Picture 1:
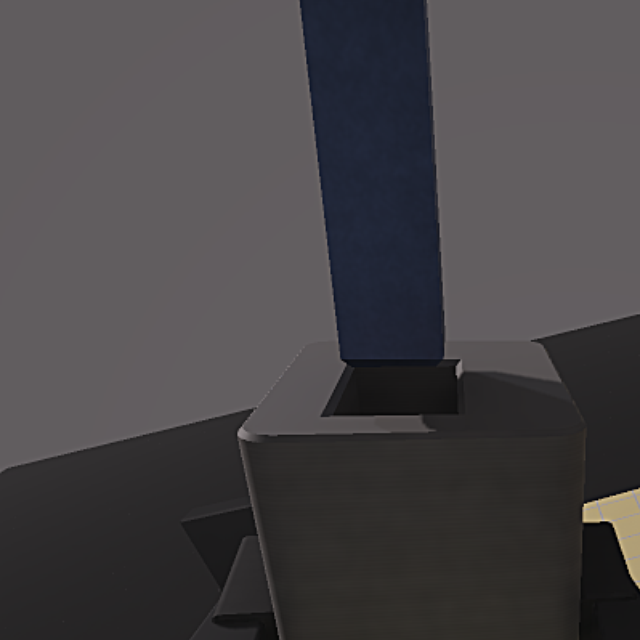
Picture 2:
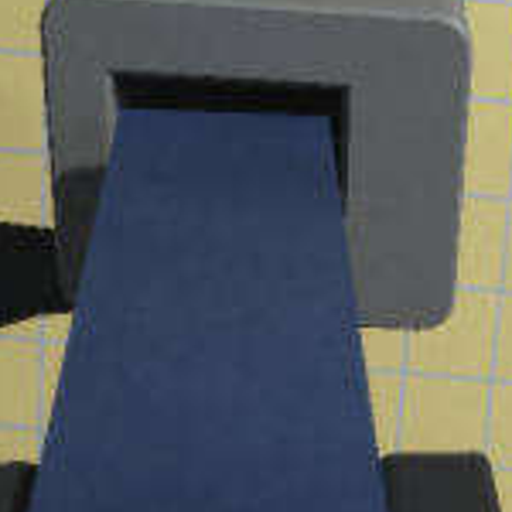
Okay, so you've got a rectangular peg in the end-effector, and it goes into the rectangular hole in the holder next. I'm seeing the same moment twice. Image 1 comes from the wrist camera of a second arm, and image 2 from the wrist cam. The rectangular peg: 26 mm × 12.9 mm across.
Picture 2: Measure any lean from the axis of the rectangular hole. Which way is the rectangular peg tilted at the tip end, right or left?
Left
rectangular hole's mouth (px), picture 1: [400, 383]
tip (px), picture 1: [399, 353]
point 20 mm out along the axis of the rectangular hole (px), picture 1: [387, 234]
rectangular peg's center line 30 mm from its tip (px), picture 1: [380, 109]
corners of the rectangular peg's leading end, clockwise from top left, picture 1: [369, 342], [438, 342], [435, 366], [351, 367]
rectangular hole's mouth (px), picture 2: [228, 147]
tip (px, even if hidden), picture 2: [225, 160]
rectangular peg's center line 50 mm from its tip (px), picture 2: [220, 317]
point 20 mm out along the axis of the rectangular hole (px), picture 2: [214, 198]
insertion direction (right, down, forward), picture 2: [-0.05, -0.54, 0.84]
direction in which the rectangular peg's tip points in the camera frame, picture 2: [-0.12, -0.55, 0.83]
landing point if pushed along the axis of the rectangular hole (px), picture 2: [228, 149]
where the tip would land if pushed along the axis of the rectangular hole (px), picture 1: [402, 383]
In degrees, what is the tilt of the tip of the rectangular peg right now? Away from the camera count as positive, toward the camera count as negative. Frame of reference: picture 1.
-4°
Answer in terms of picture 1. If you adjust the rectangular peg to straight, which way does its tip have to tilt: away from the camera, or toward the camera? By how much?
Away from the camera, 4 degrees
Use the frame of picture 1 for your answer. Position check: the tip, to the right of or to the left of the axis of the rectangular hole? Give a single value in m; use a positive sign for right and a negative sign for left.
0.0003
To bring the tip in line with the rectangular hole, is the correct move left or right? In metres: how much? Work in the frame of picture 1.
left, 0.0003 m
